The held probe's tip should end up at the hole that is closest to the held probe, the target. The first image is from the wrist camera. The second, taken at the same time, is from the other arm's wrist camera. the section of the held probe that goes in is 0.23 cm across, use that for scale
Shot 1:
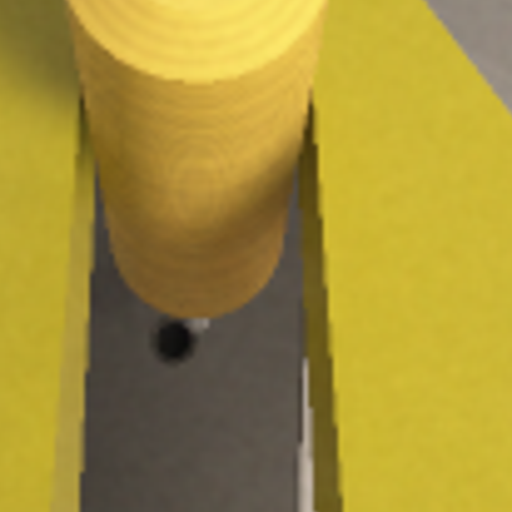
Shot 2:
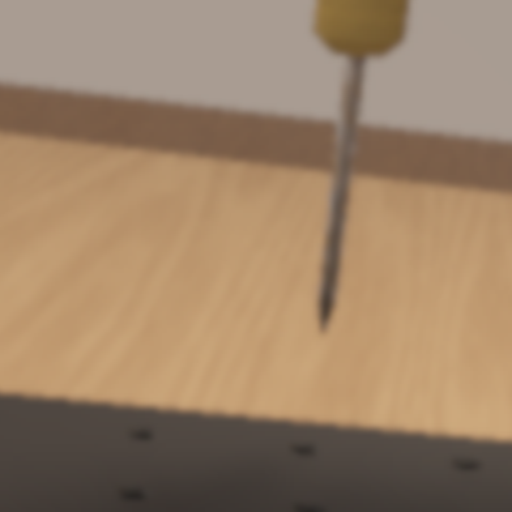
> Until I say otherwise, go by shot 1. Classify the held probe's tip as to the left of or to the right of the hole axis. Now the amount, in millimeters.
2 mm right
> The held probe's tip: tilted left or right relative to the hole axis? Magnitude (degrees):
0 degrees
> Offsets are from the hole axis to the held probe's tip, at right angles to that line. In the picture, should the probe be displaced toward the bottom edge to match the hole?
No
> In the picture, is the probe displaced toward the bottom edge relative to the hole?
Yes
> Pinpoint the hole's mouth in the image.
[173, 339]
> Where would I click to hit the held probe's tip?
[196, 322]
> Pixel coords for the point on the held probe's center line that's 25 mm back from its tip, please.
[196, 260]
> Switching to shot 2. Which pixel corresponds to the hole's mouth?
[304, 448]
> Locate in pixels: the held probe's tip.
[322, 334]
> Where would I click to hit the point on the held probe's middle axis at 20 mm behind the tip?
[343, 164]
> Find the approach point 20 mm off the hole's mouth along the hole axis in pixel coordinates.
[324, 284]
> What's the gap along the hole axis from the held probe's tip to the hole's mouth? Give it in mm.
14 mm
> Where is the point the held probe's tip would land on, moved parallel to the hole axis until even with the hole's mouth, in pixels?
[309, 443]
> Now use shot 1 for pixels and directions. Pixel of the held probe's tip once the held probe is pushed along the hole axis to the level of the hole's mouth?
[196, 349]
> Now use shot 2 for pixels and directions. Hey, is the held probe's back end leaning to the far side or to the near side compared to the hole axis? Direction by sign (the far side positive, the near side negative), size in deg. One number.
0
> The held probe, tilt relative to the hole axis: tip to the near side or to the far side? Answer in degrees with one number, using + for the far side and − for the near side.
0
